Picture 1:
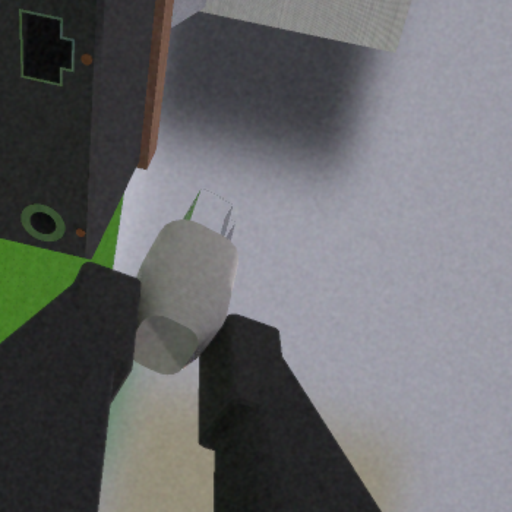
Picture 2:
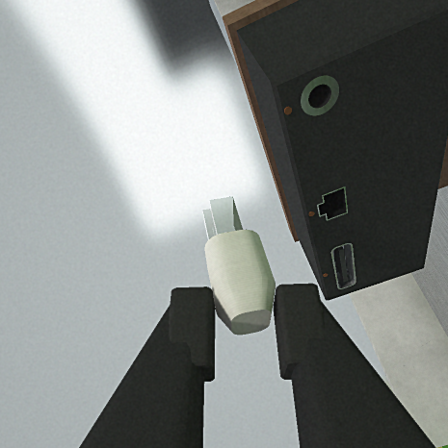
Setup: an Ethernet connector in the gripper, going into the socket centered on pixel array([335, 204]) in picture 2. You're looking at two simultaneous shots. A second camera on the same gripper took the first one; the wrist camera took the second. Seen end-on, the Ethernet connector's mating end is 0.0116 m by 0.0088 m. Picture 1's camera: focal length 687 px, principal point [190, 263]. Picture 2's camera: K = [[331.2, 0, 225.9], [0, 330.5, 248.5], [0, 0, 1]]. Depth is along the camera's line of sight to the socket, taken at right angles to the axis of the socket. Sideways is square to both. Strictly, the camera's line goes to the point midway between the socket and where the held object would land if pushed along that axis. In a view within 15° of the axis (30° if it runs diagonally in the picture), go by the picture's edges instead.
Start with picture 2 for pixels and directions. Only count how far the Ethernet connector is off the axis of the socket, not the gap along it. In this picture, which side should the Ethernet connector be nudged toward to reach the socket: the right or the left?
It should be nudged toward the right.

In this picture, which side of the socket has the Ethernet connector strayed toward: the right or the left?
It has strayed toward the left.

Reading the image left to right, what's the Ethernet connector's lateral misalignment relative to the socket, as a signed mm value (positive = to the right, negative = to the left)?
-32.9 mm

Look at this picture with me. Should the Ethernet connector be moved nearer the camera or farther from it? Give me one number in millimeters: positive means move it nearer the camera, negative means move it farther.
-25.3 mm

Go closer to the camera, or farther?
Farther.

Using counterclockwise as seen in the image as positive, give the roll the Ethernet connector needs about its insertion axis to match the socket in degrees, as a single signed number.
17

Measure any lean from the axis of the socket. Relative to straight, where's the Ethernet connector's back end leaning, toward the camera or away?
It's leaning away from the camera.
